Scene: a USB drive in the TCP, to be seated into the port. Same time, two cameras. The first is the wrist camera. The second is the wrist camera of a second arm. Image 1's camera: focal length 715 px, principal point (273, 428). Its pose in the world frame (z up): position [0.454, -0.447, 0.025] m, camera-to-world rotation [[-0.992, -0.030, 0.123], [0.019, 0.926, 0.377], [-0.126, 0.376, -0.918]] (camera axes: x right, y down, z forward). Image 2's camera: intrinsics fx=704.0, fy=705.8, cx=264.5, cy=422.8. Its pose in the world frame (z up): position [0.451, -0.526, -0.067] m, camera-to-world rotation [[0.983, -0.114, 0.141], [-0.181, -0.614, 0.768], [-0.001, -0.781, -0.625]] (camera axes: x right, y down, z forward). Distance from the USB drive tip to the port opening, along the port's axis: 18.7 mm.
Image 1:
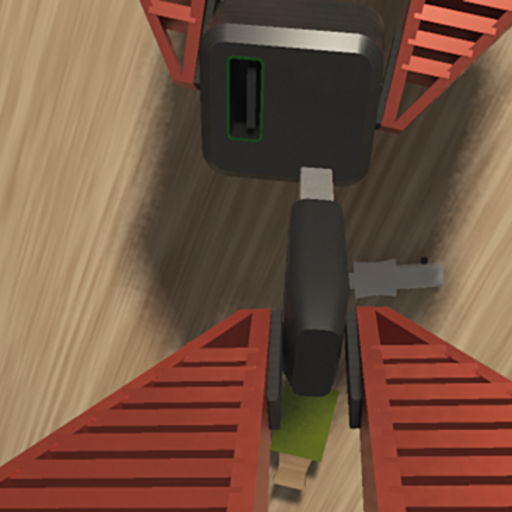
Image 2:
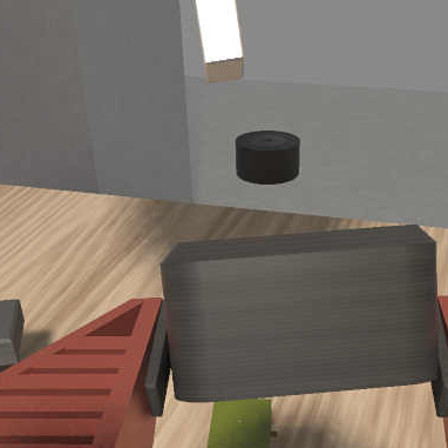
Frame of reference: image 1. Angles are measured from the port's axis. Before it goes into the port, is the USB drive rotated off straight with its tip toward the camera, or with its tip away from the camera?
It's rotated with its tip away from the camera.
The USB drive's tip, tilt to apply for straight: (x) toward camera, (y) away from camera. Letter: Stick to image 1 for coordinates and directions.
x
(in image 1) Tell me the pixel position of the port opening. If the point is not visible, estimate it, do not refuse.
(245, 100)
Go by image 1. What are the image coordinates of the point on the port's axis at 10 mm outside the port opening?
(236, 128)
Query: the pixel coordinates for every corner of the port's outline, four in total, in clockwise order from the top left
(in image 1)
(229, 57), (261, 60), (259, 140), (229, 137)
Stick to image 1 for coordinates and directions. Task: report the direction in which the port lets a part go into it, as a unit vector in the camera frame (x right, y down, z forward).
[0.11, -0.73, 0.68]
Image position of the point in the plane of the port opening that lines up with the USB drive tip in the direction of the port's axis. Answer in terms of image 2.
(239, 239)
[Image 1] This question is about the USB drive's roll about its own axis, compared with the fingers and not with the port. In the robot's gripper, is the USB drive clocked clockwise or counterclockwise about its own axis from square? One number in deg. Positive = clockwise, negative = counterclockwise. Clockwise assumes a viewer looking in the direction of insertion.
6
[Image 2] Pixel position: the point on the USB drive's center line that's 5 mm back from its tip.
(218, 24)
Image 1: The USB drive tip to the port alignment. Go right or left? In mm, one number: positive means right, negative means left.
-13.7
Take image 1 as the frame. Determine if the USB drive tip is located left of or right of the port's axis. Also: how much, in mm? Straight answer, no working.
13.7 mm right
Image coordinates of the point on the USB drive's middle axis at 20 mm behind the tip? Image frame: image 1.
(313, 280)
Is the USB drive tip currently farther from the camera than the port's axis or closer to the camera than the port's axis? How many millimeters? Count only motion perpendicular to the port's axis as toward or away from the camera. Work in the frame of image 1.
4.6 mm farther
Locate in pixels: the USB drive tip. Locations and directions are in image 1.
(312, 206)
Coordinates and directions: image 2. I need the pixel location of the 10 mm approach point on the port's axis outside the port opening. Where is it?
(348, 135)
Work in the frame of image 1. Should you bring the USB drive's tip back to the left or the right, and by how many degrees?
The right, 4°
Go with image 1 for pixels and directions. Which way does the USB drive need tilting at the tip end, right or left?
Right
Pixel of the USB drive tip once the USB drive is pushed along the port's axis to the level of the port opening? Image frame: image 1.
(320, 148)
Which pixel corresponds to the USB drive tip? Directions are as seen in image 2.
(225, 72)
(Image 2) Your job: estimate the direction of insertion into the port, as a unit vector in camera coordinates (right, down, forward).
[0.08, 0.97, 0.25]
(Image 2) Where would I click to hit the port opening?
(352, 229)
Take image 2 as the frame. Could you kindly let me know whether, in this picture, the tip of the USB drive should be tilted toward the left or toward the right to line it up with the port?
The tip should be tilted toward the left.
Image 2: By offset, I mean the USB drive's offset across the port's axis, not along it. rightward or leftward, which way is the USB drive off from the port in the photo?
leftward
